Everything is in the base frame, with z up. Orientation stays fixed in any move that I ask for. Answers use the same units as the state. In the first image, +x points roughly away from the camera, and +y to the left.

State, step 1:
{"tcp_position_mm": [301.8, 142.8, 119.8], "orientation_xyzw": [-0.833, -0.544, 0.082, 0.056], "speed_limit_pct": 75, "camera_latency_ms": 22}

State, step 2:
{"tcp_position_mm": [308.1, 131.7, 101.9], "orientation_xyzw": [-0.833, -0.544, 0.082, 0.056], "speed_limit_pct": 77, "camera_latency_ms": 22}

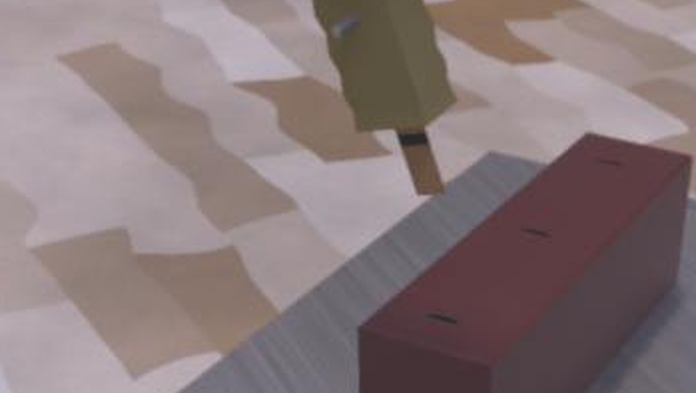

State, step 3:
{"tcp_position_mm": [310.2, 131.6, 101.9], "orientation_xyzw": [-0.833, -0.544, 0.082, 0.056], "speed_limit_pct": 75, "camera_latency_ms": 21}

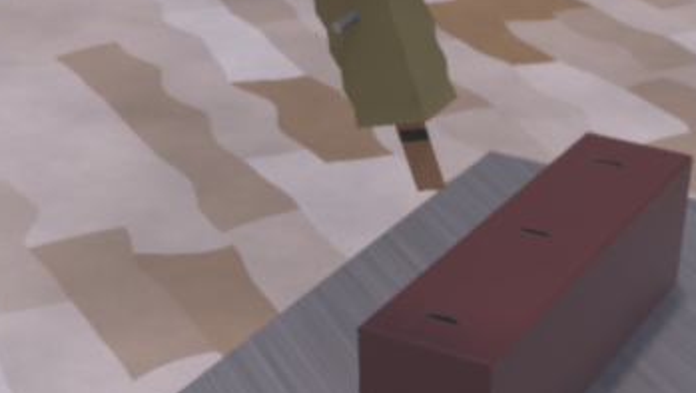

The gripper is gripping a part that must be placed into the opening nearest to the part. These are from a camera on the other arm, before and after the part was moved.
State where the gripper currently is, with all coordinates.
[310.2, 131.6, 101.9]
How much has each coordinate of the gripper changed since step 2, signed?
[2.1, -0.1, 0.0]
